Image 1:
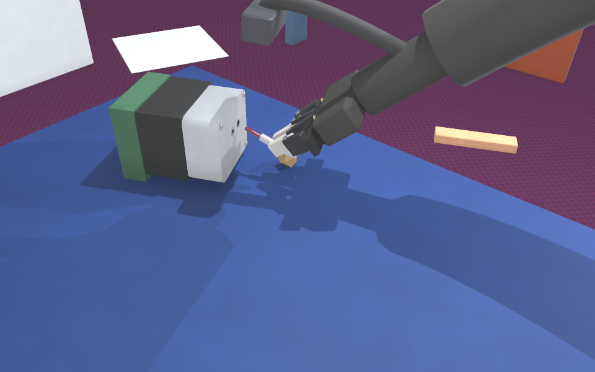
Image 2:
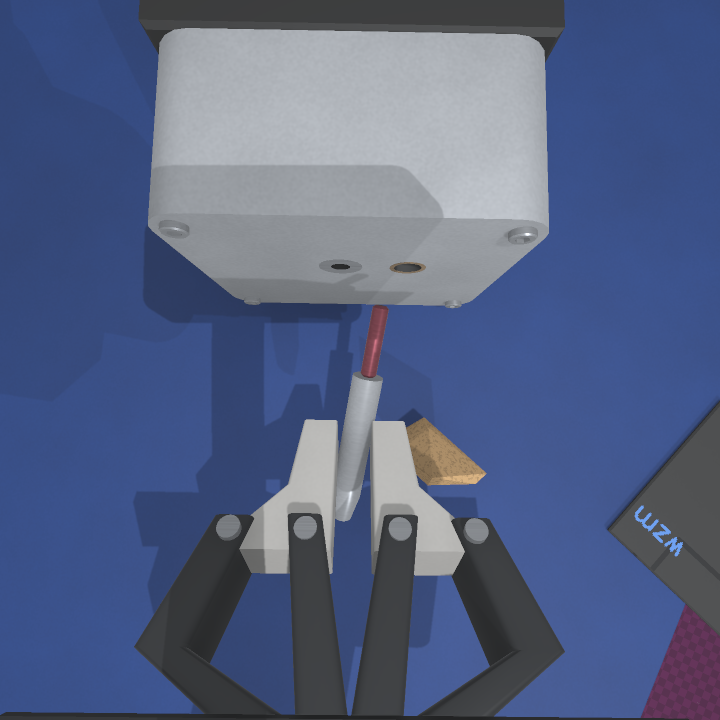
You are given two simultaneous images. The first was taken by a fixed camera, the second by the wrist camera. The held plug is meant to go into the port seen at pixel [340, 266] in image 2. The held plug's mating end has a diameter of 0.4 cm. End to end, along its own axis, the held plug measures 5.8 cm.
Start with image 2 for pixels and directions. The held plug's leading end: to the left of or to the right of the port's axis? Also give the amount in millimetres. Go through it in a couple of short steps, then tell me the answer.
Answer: Tip at (381, 305), port at (340, 266)
Gap along the axis ≈ 9.4 mm
Pushed straight in, it lands at (381, 267)
Its miss has a component of 41.2 px to the right
Scale that way ≈ 4.11 px/mm
Offset = 41.2 / 4.11 = 10.0 mm
Final answer: 10.0 mm right
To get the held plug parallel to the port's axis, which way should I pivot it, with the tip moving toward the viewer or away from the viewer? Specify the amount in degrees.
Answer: 19° away
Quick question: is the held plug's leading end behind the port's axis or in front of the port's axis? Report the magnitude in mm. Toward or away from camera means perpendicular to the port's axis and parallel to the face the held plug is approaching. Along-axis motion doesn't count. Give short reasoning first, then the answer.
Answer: Image 2: tip at (381, 305), port at (340, 266)
Image 1: tip at (245, 127), port at (232, 131)
Let g be the gap along the axis, d the offset away from image 2's camera, and s the offset to the right in image 2
s ≈ 10.0 mm
In image 2 it looks 8.8 mm out along the axis: 0.95 g + 0.3 d - 0.02 s = 8.8
In image 1 it looks -5.2 mm across the axis (down is positive): 0.84 d - 0.55 s = -5.2
Solving: g = 9.4 mm, d = 0.4 mm
Final answer: 0.4 mm behind
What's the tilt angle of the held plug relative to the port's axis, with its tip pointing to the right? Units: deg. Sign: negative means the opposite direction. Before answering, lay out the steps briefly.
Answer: Tip at (381, 305)
50 mm back along its center line: (346, 489)
If it were straight, that would be at (378, 518)
The difference has a component of 31.3 px to the left
At about 4.0 px/mm, that's 31.3 / 4.0 = 7.8 mm
Its tail end leans asin(7.8 / 50) = 9° that way, so its tip points to the right
Final answer: +9
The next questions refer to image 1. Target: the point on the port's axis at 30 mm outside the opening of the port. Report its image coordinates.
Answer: (262, 135)
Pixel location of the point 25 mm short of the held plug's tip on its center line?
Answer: (267, 140)
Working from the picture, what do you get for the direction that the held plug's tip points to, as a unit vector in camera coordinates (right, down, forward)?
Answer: [-0.87, -0.49, 0.09]
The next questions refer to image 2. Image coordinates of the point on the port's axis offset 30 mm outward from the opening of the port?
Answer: (337, 390)
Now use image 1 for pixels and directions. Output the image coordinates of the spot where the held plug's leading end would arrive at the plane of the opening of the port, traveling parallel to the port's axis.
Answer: (236, 126)
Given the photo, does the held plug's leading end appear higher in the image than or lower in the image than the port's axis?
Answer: Higher
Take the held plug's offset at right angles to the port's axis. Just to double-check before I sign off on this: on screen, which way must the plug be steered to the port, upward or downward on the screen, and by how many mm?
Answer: Downward, 5.2 mm
